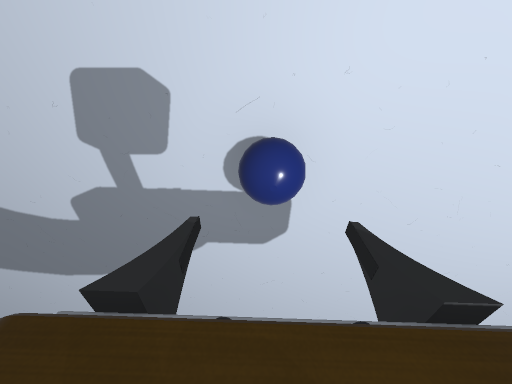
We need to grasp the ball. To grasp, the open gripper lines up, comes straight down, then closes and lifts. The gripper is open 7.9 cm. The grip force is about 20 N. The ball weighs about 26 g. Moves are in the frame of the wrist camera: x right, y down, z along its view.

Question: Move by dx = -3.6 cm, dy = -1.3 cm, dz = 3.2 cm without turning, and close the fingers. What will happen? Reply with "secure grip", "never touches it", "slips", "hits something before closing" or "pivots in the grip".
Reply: hits something before closing

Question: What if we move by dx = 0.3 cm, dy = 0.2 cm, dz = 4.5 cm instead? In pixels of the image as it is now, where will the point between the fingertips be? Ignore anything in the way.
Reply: (272, 216)

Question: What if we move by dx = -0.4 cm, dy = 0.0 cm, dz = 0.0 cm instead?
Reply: (265, 224)

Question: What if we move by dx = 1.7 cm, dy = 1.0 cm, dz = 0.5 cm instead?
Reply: (303, 240)
